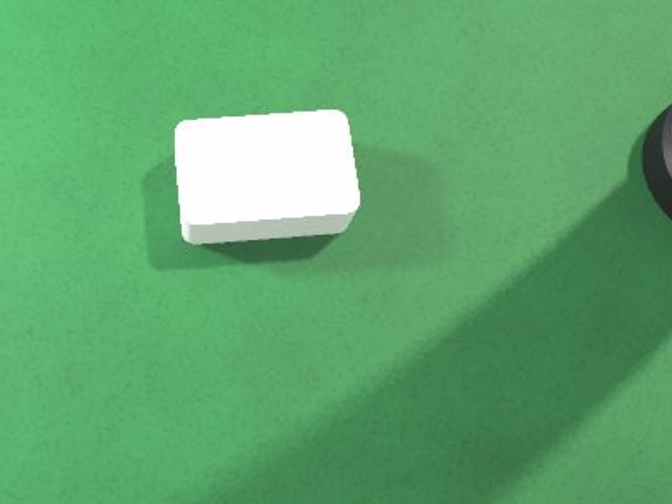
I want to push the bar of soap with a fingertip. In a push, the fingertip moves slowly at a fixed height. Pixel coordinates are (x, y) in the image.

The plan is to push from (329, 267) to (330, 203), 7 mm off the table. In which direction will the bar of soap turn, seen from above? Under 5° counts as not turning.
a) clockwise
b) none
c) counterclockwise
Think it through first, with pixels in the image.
In the image, it goes mostly up.
The center of mass is at (263, 177). Projected to the push's height, it's at (262, 183).
The push's line passes right of the center of mass.
Pushing up, right of the center of mass, turns it counterclockwise.
Answer: c
